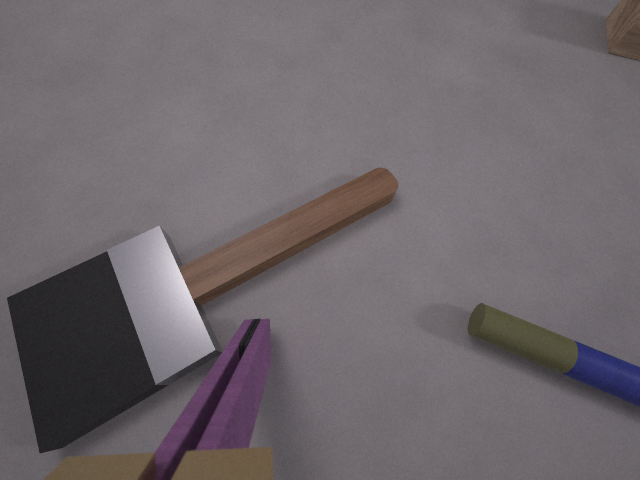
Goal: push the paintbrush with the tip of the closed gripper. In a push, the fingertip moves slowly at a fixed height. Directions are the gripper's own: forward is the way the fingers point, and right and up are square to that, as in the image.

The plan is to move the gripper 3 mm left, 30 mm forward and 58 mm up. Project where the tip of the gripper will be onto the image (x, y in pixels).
(258, 215)

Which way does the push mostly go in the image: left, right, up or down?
up

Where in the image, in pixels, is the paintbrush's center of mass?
(185, 289)

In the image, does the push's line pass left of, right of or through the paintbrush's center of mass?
Right of it

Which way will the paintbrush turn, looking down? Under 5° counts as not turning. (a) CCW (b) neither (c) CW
a
